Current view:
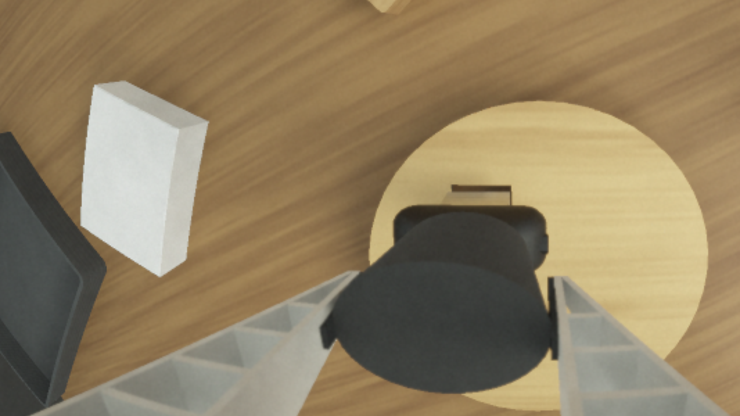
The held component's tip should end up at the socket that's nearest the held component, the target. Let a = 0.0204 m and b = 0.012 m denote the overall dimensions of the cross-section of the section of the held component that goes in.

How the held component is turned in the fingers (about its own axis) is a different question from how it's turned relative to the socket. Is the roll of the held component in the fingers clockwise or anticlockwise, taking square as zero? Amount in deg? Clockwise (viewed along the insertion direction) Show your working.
Across its tip, its midline runs from (450, 208) to (508, 208)
Square in the fingers, that would run from (450, 208) to (508, 208)
So it's rolled about 0°
Final answer: 0°

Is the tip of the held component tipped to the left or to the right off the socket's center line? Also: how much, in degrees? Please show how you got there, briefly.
Tip at (479, 208)
50 mm back along its center line: (458, 271)
If it were straight, that would be at (458, 271)
The difference has a component of 0.0 px to the left
At about 4.22 px/mm, that's 0.0 / 4.22 = 0.0 mm
Its back end leans asin(0.0 / 50) = 0° that way
Final answer: 0°

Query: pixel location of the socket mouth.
(481, 202)

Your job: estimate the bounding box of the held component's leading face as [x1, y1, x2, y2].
[449, 191, 509, 225]

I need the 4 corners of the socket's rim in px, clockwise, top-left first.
(451, 184), (511, 184), (512, 219), (452, 218)

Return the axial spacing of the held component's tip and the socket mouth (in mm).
7.6 mm

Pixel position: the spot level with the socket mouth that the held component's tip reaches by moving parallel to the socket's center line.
(481, 202)

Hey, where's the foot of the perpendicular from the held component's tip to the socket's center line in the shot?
(479, 208)

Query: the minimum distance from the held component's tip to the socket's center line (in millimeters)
0.0 mm
